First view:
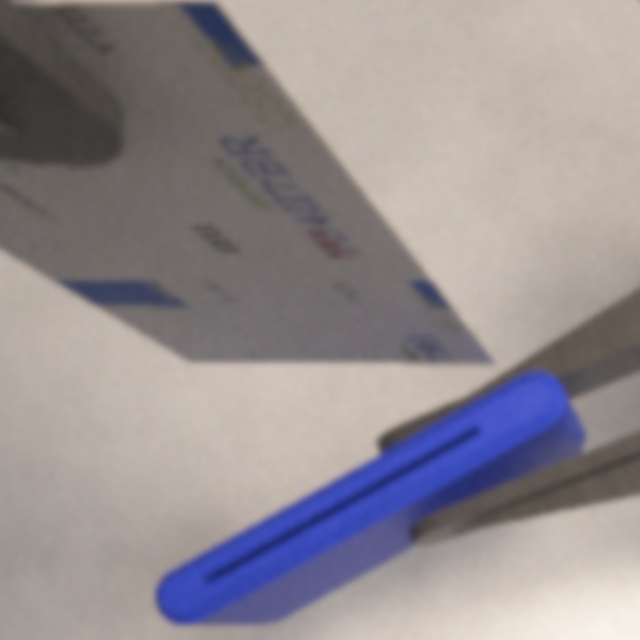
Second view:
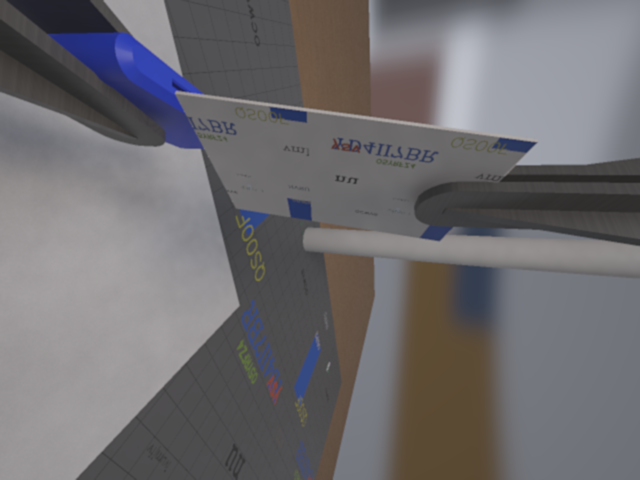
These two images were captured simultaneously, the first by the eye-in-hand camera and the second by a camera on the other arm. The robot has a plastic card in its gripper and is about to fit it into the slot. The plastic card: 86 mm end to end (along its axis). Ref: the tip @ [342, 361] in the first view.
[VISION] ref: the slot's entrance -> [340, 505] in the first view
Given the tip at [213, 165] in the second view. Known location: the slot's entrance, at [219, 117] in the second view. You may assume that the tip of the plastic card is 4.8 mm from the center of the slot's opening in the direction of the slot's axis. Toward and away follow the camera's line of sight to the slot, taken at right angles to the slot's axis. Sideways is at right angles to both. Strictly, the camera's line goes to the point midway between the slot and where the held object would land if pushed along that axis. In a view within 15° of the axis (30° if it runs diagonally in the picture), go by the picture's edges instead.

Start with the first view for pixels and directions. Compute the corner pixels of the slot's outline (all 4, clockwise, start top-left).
[206, 575], [469, 429], [473, 435], [210, 581]

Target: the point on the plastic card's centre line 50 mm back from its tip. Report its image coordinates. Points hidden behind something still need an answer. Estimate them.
[164, 215]

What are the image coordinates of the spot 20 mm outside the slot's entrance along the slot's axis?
[293, 490]

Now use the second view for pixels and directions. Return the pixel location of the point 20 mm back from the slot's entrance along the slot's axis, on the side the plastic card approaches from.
[270, 117]

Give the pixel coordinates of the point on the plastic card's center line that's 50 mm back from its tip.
[361, 187]

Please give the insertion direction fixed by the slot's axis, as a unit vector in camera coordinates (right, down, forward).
[-0.99, -0.06, 0.10]

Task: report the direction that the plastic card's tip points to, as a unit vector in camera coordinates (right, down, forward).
[-0.98, -0.16, 0.07]

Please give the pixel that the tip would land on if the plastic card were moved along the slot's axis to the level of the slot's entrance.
[200, 164]

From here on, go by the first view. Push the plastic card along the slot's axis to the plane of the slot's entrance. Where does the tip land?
[351, 368]

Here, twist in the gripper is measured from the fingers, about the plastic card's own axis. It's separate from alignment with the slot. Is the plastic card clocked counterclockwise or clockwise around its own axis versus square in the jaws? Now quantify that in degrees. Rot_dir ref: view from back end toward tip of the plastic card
0°

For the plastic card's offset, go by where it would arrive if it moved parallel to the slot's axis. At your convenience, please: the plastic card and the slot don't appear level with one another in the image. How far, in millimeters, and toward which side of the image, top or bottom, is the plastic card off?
Toward the top, 22.1 mm

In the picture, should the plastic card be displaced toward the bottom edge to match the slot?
Yes

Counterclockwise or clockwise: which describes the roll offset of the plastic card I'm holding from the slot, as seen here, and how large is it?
Clockwise, 31°.

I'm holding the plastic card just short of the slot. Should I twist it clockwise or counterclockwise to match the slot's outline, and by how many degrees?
Counterclockwise, 31 degrees.

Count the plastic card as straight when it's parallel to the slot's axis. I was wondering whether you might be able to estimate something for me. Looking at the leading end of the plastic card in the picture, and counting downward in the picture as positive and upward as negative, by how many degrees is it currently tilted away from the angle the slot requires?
+2°

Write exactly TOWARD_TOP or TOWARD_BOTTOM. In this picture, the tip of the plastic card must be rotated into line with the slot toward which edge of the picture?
TOWARD_TOP

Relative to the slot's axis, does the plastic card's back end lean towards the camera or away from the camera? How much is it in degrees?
Away, 6°

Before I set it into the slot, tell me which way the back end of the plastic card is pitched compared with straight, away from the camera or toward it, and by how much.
Away from the camera by 6°
